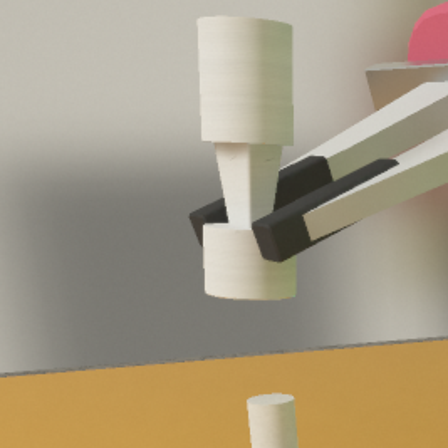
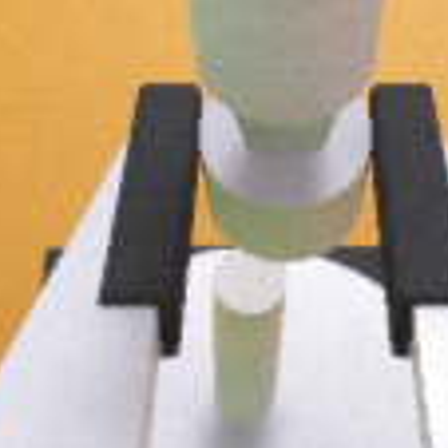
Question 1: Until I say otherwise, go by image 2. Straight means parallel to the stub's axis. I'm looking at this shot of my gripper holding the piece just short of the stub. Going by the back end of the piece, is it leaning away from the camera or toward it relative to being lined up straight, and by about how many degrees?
Toward the camera, 4°
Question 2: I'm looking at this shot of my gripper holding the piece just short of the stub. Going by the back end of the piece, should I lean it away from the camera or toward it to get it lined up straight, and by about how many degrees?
Away from the camera, 4°
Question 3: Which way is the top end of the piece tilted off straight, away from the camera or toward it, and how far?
Toward the camera, 4 degrees
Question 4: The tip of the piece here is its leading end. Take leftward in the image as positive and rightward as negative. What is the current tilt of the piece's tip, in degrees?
-3°
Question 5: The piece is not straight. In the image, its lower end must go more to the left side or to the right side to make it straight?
left
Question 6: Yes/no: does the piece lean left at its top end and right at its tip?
yes
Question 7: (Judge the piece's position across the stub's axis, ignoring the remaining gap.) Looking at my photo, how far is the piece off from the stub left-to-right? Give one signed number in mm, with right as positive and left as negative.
+4 mm
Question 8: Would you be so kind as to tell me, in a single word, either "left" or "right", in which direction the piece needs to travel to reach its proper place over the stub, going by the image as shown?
left
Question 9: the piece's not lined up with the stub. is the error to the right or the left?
to the right
